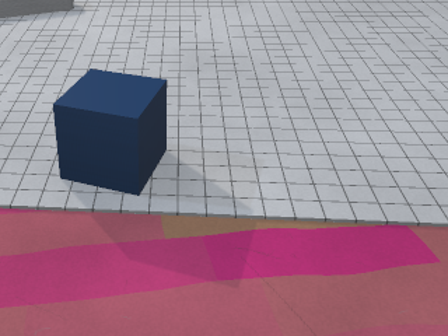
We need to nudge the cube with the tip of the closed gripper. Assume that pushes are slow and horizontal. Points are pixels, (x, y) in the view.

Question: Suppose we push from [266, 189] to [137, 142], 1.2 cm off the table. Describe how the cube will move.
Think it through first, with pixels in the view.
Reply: In the view, it goes mostly left.
The center of mass is at [113, 128]. Projected to the push's height, it's at [113, 133].
The push's line passes through the center of mass.
Pushing left, through the center of mass, slides it with almost no turn.
Answer: It slides along with almost no turn.
